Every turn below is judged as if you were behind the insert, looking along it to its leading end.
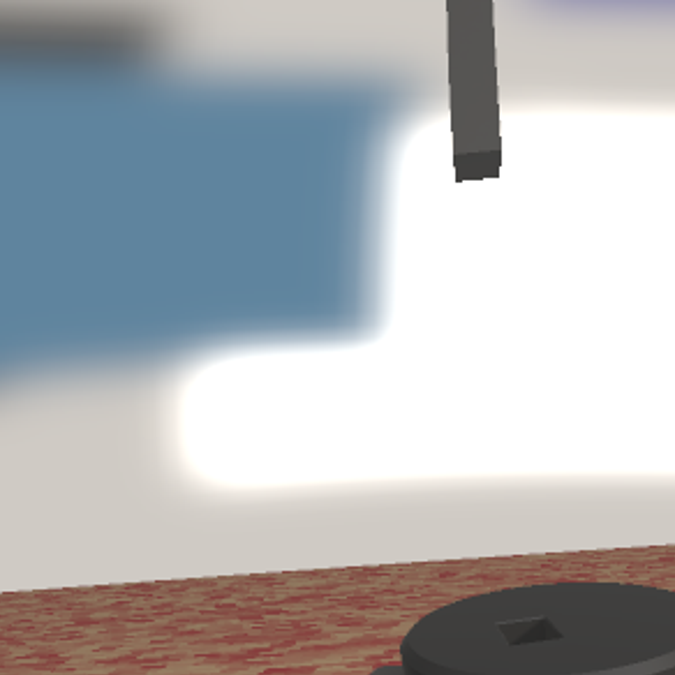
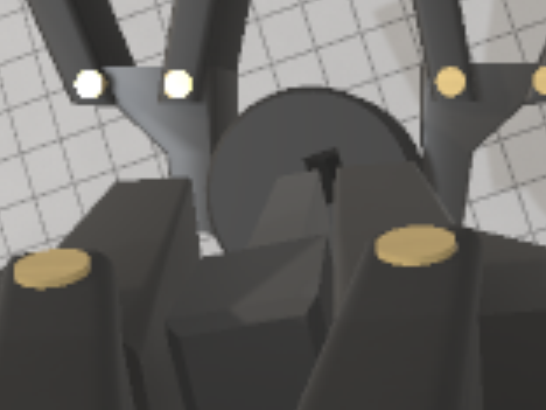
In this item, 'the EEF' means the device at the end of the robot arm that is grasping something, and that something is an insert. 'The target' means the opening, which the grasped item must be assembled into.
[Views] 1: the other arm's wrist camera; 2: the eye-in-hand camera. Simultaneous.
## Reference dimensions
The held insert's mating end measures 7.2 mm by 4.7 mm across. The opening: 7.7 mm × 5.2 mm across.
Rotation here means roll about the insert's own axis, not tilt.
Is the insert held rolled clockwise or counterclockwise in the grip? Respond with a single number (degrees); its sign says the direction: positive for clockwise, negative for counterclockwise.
-7
